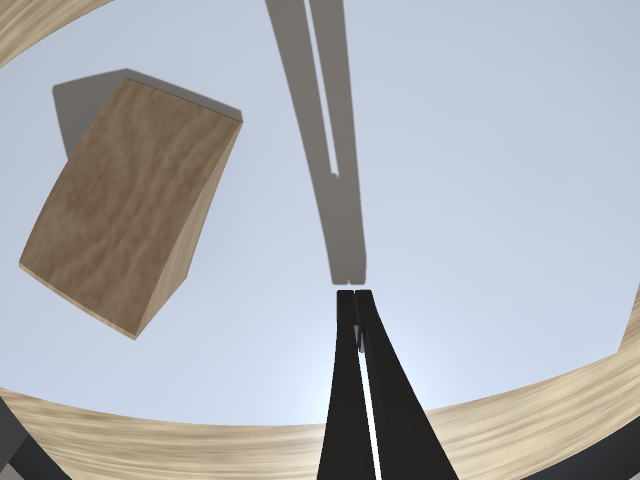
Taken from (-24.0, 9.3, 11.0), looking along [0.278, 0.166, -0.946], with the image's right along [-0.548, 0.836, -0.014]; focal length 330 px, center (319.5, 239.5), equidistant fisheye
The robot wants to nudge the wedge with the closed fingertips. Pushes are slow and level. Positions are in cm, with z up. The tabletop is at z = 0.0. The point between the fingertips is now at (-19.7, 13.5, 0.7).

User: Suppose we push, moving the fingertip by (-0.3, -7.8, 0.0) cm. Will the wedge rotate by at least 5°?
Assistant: Yes

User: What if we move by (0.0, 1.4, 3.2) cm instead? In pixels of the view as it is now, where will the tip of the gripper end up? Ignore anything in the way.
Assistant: (399, 378)

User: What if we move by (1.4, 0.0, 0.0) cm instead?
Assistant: (331, 329)
